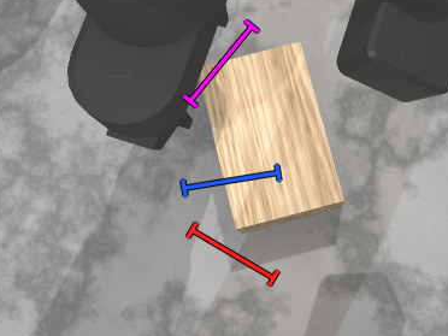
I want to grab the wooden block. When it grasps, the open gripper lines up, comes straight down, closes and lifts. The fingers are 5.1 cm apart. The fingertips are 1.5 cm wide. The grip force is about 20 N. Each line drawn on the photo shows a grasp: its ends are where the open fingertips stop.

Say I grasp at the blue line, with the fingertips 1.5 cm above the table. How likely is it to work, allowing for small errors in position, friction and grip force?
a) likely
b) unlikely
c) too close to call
b
